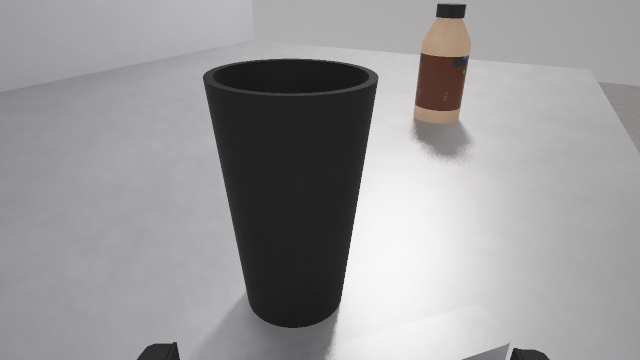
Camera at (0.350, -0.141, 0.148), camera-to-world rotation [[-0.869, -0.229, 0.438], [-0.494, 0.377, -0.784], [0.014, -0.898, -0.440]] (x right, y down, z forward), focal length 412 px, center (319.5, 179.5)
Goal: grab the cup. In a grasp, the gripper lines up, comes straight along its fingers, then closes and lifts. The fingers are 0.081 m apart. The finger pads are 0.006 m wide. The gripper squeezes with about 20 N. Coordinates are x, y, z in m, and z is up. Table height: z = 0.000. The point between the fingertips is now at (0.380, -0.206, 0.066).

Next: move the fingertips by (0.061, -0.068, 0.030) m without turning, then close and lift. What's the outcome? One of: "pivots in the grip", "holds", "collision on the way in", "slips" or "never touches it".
holds

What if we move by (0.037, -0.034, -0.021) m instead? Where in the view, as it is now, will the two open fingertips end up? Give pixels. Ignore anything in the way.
(183, 286) and (402, 290)

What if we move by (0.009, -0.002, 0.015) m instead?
(150, 287) and (485, 292)
